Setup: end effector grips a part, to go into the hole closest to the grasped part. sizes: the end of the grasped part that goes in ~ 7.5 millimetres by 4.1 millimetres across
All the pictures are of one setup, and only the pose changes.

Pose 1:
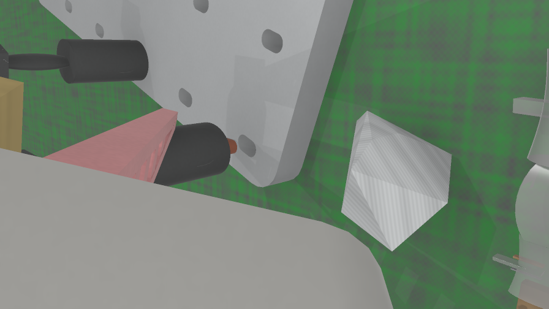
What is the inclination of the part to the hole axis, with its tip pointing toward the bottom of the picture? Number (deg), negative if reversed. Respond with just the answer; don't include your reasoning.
-1

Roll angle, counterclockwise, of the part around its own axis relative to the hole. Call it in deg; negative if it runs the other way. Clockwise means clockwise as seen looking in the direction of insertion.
16

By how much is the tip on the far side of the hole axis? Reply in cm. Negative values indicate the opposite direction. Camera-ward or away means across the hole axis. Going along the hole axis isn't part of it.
0.13

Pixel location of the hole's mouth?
(246, 145)

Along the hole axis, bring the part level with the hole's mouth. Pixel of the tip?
(243, 142)

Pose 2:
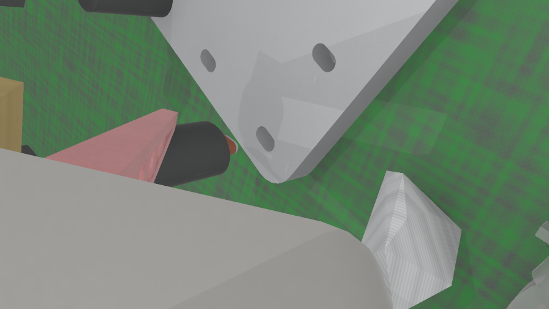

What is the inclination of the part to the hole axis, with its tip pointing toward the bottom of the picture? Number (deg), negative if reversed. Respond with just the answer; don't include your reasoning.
-1

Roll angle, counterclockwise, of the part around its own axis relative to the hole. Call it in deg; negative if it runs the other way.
19

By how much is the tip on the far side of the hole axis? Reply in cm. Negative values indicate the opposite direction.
0.47

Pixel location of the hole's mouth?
(265, 138)

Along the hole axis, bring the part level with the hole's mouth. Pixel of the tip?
(254, 139)

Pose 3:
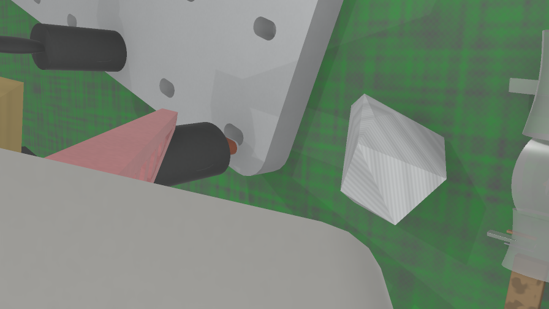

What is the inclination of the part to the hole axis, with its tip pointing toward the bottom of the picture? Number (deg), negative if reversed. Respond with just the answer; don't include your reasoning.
-2

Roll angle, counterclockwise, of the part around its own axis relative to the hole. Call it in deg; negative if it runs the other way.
8

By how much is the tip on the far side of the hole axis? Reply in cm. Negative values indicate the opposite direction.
-0.03

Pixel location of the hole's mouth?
(233, 134)

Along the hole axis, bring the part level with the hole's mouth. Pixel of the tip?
(235, 144)

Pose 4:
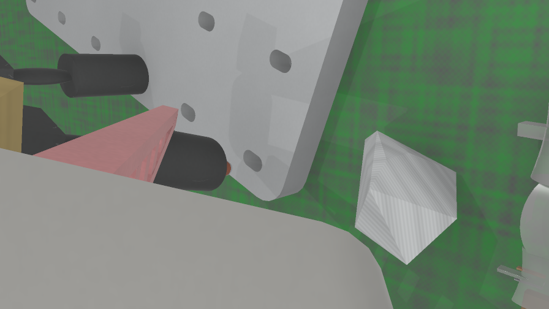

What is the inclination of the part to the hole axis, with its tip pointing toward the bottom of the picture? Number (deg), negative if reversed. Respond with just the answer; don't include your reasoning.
12

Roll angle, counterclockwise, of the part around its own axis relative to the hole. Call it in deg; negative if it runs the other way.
0

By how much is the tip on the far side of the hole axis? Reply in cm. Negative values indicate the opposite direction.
0.27

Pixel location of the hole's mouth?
(252, 160)

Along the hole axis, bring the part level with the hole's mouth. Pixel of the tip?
(246, 161)

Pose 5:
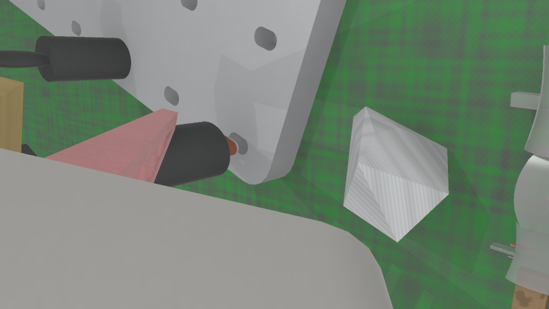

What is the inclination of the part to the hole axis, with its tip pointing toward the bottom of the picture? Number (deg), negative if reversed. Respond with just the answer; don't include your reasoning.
0

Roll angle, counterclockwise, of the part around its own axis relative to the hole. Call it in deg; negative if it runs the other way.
0

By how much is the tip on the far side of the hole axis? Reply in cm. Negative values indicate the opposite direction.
0.00

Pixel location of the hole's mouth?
(238, 143)

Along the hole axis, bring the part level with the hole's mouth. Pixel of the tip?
(238, 143)
